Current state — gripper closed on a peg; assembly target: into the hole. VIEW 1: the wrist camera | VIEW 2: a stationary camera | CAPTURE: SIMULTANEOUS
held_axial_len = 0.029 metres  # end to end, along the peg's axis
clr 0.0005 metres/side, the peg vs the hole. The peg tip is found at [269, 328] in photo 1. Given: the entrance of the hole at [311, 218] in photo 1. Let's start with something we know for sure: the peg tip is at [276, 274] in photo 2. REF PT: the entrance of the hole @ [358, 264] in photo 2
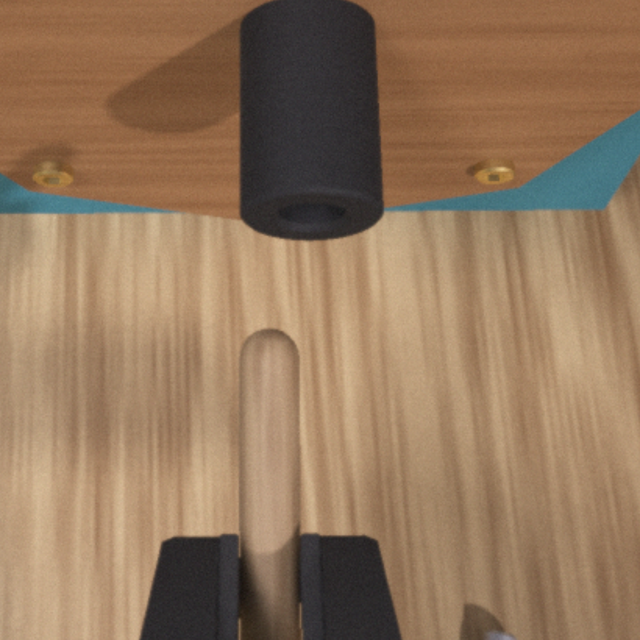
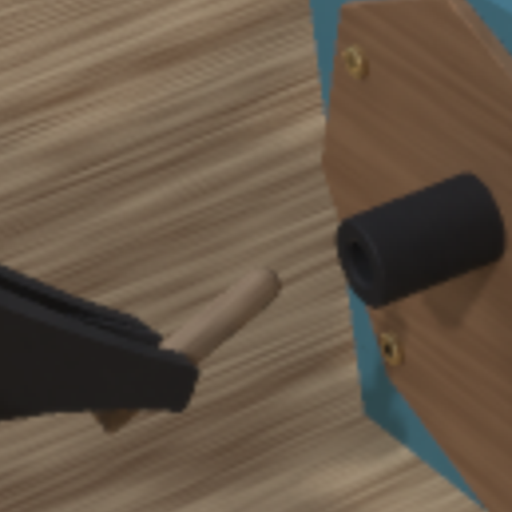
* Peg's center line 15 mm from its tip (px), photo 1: [269, 512]
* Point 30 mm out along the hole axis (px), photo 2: [155, 345]
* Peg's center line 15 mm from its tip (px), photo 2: [186, 348]
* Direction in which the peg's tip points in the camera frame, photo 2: [0.74, -0.61, 0.28]
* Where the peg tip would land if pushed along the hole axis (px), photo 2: [343, 247]
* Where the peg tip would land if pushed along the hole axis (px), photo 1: [268, 214]

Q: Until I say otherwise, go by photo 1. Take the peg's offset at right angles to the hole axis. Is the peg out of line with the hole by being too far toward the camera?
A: Yes

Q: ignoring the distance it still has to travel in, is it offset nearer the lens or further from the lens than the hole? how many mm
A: nearer the lens, 1.0 mm

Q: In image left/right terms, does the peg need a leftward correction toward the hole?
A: No

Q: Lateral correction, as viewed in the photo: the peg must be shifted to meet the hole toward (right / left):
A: Right

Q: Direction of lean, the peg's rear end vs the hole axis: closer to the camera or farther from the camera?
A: Farther
